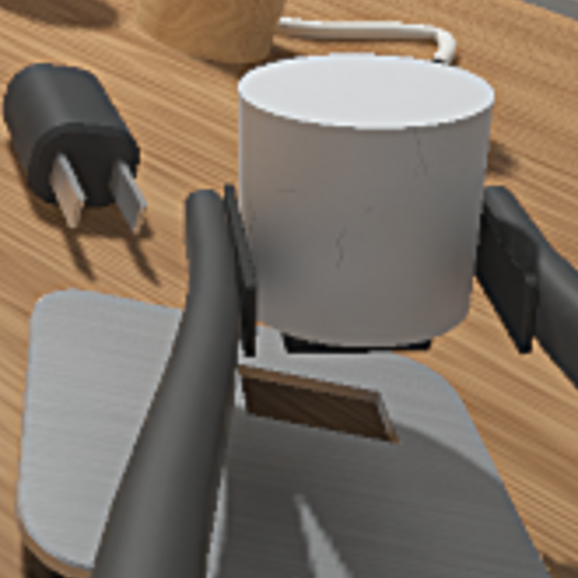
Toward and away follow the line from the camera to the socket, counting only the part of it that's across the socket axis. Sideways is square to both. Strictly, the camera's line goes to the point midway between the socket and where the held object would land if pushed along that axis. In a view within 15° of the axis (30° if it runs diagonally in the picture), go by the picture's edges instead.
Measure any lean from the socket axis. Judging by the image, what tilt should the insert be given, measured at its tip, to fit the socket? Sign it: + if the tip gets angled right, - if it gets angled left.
-14°

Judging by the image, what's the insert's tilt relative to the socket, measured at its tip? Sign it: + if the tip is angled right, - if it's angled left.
14°

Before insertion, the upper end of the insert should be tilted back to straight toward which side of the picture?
Right

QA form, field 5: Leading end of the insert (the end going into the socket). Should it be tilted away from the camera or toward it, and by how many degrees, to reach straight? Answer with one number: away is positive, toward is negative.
-6°

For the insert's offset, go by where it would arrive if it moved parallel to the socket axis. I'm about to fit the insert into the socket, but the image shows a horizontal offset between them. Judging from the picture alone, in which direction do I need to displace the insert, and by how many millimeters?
Left, 1.4 mm.

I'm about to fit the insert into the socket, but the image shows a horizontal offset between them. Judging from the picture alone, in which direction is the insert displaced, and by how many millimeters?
Right, 1.4 mm.

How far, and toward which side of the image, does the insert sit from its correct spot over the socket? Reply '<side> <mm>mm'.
right 1.4mm
